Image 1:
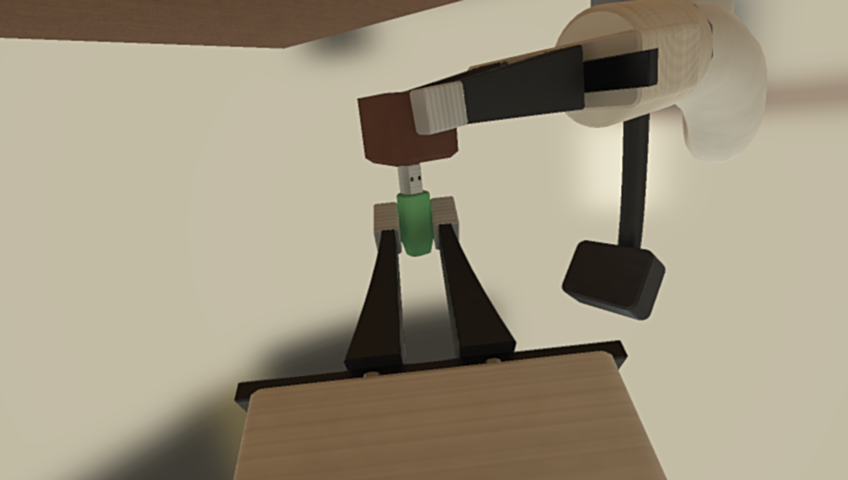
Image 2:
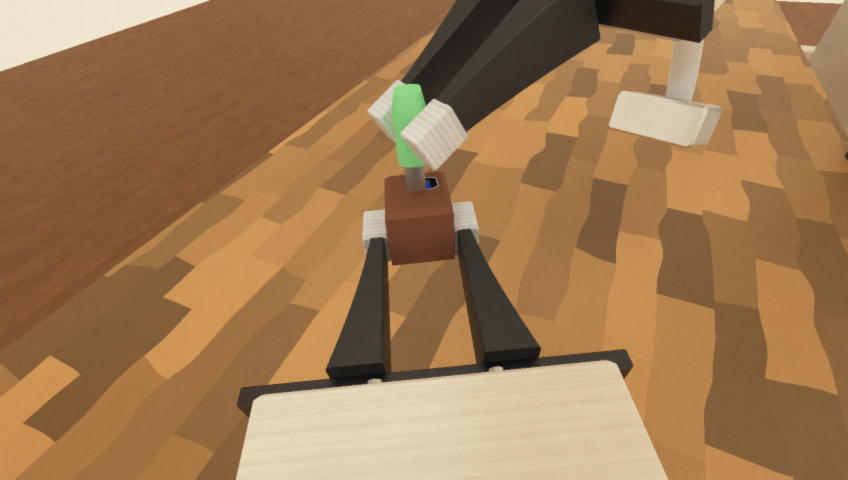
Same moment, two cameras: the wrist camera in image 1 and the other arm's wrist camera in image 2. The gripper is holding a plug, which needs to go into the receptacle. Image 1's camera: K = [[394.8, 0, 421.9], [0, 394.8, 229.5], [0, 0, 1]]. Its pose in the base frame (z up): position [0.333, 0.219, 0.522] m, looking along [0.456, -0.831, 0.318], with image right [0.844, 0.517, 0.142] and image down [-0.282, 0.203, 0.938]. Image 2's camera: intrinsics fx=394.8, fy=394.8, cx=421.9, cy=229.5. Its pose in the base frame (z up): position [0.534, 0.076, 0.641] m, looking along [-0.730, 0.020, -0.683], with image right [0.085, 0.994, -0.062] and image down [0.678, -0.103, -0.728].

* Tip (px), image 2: (415, 186)
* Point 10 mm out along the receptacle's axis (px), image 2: (425, 161)
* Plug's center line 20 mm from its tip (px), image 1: (414, 211)
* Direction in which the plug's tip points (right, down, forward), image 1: [-0.09, -0.95, -0.29]
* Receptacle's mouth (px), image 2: (427, 183)
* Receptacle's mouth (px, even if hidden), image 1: (408, 162)
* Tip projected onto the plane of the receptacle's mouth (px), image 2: (416, 188)

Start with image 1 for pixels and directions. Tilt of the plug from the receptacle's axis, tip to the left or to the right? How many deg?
0.1 degrees right
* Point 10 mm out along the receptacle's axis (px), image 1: (411, 188)

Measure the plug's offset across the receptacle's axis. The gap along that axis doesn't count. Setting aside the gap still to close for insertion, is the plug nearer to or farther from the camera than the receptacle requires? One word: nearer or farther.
farther

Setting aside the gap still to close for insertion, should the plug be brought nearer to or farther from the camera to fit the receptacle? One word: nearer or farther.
nearer
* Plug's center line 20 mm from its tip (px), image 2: (411, 139)
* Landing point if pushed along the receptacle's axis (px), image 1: (409, 160)
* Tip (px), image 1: (409, 163)
